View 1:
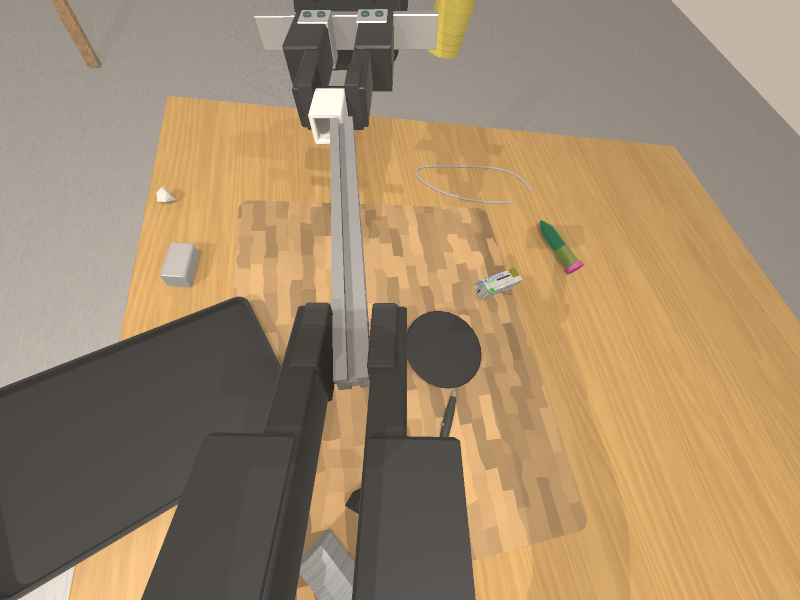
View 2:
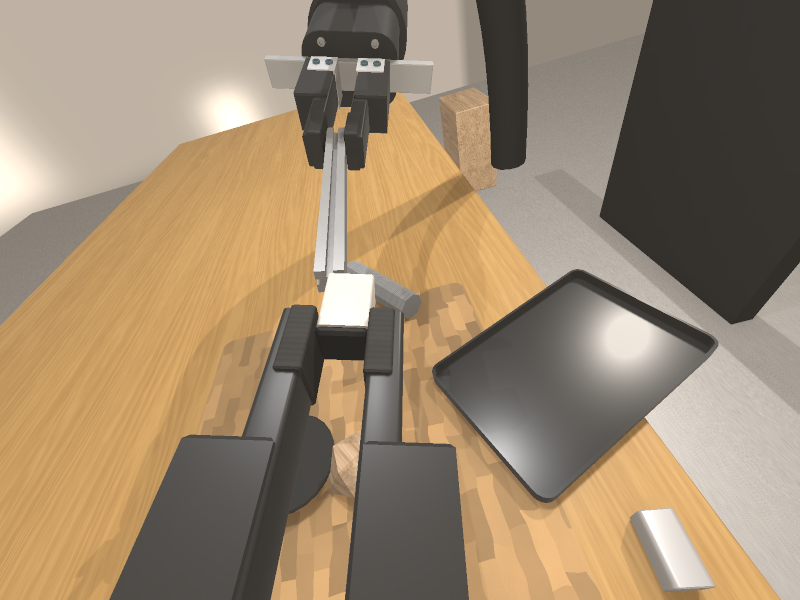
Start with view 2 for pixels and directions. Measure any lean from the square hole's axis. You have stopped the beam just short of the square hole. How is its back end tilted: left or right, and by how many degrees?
Left, 7.2°
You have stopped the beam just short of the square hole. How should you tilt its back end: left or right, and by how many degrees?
Right, 7.2°
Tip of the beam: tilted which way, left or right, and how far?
7.2° to the right
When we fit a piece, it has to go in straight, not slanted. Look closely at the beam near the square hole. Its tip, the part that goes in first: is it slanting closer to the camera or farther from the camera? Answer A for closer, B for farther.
A
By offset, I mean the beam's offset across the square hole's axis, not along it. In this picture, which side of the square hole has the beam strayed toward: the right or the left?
It has strayed toward the left.
